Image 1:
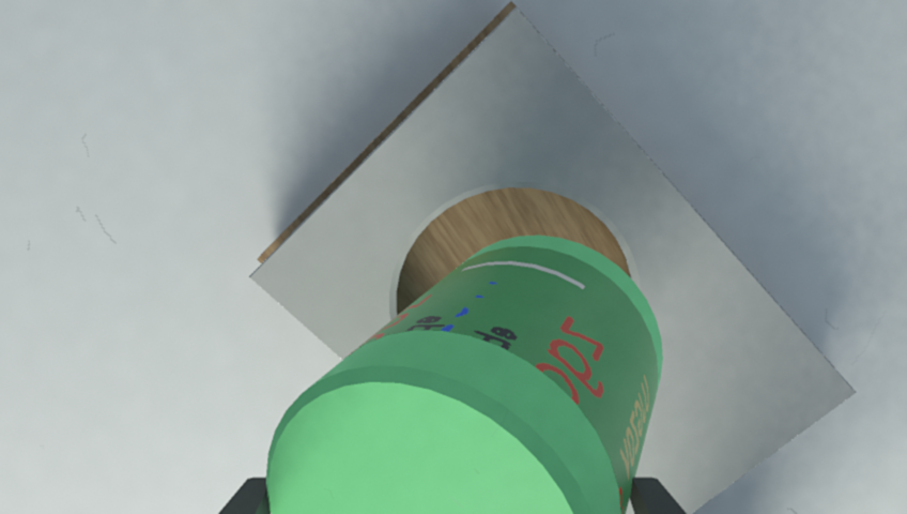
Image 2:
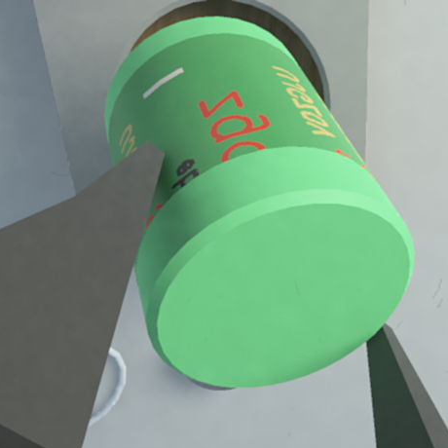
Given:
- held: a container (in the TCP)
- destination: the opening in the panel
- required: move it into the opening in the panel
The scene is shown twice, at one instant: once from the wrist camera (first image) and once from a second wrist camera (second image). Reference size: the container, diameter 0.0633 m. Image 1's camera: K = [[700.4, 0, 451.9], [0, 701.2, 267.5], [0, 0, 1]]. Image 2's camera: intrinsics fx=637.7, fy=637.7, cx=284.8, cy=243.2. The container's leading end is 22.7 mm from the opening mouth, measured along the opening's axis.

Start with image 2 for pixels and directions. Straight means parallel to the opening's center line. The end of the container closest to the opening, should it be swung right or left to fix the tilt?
It should be swung right.
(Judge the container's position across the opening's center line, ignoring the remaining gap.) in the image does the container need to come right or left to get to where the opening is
right
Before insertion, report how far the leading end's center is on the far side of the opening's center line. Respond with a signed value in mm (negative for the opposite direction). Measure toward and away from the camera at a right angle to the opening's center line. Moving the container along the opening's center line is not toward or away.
-5
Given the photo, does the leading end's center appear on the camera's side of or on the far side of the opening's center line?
camera's side
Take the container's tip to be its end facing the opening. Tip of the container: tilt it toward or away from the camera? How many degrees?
Away, 9.8°
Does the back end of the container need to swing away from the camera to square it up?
No
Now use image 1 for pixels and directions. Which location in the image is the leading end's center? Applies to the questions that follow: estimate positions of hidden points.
(544, 344)
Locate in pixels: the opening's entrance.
(514, 305)
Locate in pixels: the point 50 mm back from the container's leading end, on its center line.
(483, 436)
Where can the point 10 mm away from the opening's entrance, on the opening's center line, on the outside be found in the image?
(517, 318)
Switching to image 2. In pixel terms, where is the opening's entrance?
(222, 109)
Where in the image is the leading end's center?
(206, 111)
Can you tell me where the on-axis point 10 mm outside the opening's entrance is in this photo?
(220, 117)
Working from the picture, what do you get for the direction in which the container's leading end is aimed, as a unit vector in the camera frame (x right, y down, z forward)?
[-0.30, -0.66, 0.69]
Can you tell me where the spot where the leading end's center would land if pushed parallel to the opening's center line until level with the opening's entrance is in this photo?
(212, 91)
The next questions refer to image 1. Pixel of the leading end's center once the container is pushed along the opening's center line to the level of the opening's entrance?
(535, 313)
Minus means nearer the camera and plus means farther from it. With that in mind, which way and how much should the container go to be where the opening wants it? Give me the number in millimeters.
-4 mm
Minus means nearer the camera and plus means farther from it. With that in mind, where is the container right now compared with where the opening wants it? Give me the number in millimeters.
+4 mm
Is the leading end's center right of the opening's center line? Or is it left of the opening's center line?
right
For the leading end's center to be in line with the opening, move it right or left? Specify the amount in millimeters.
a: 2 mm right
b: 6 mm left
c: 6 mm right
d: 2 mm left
b
